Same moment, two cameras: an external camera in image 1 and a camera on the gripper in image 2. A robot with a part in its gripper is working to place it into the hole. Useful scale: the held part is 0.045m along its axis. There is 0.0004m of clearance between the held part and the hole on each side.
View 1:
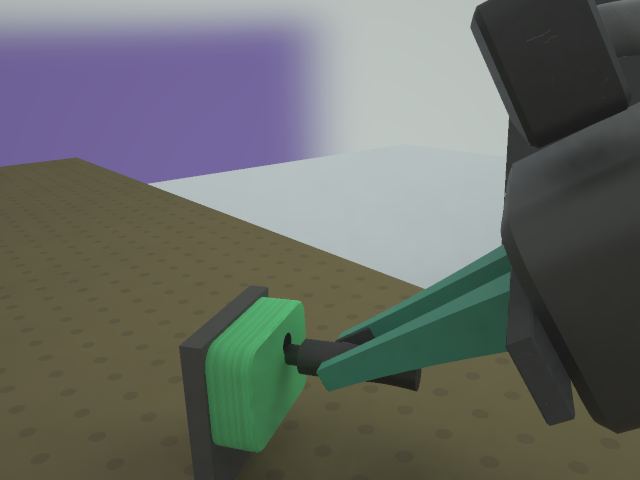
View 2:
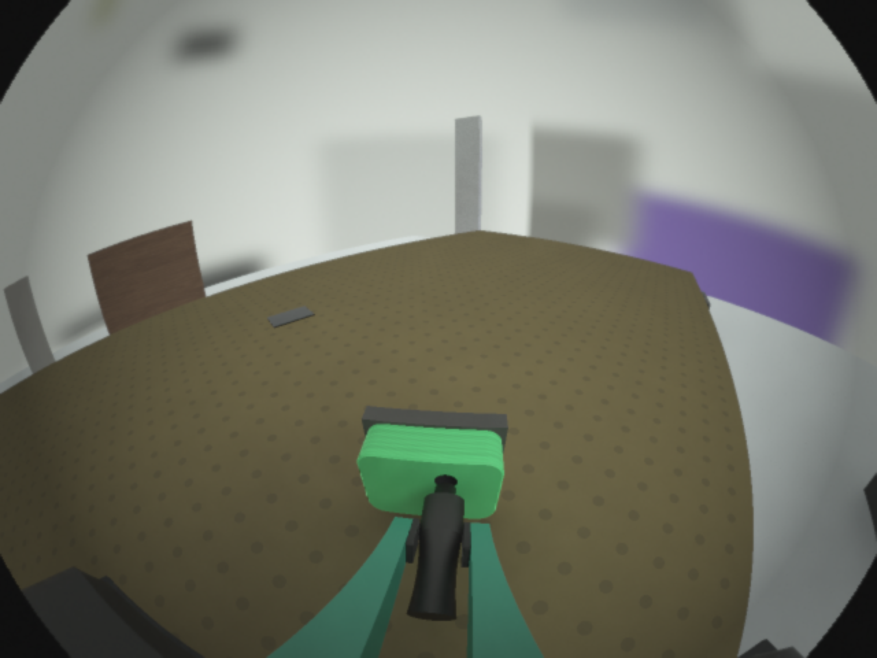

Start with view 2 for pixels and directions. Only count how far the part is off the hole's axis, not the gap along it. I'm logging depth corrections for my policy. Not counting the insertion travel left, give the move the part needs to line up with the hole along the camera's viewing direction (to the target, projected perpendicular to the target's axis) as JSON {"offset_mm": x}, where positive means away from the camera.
{"offset_mm": -3.8}
